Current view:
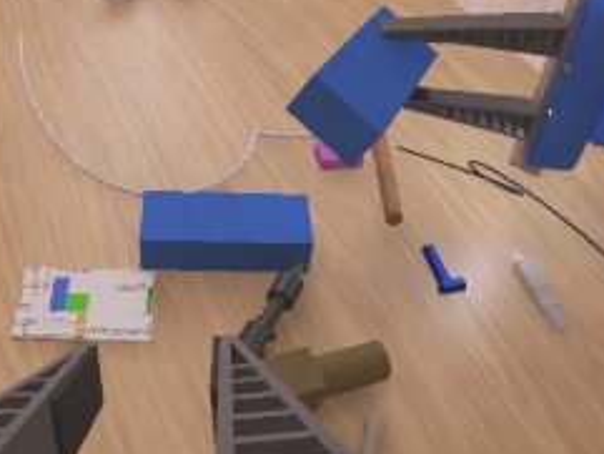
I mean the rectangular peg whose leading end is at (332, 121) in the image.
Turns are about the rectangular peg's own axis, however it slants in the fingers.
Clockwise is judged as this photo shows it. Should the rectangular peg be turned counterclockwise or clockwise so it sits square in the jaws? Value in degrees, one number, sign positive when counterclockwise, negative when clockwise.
25.3

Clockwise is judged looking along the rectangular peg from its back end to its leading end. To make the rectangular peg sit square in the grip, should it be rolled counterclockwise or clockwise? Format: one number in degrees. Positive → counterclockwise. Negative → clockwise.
-25.3

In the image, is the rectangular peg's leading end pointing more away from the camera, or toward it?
Toward
